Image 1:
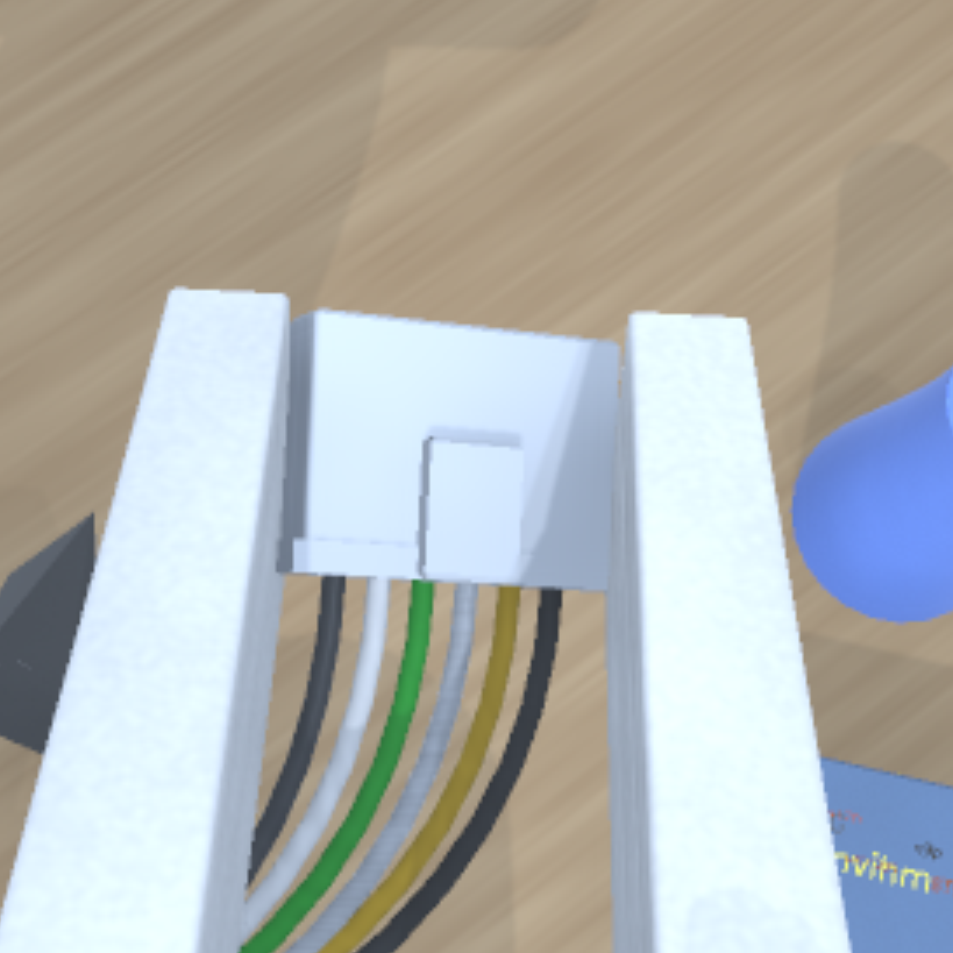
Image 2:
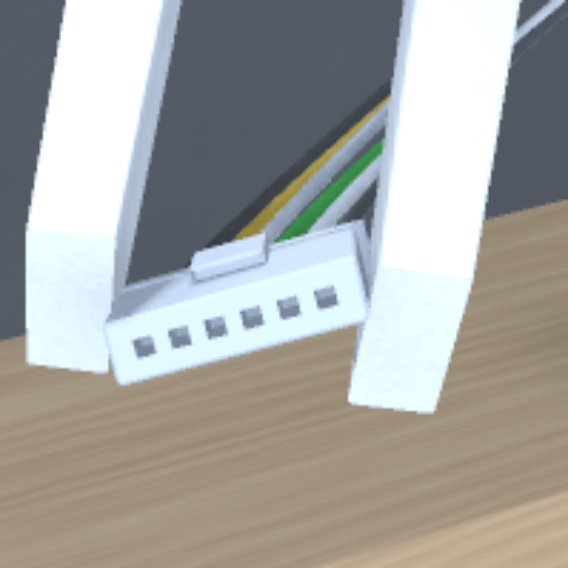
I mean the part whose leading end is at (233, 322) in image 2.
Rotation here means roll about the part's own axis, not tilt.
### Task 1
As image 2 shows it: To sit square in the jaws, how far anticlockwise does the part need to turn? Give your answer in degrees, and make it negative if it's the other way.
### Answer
-22
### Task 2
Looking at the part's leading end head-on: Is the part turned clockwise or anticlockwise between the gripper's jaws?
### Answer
Anticlockwise
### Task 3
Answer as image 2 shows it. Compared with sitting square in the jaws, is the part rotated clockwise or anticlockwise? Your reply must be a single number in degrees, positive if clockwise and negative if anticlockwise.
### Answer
-22
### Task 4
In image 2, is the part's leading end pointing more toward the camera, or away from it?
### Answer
Toward
